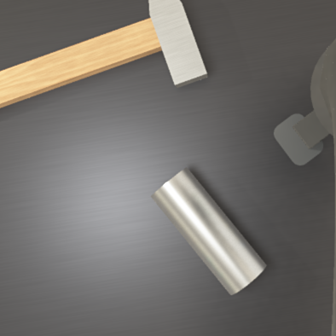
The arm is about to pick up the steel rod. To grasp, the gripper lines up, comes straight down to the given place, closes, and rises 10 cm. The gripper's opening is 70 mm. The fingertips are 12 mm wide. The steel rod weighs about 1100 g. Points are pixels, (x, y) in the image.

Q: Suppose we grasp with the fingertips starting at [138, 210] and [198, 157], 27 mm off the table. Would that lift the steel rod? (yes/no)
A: no
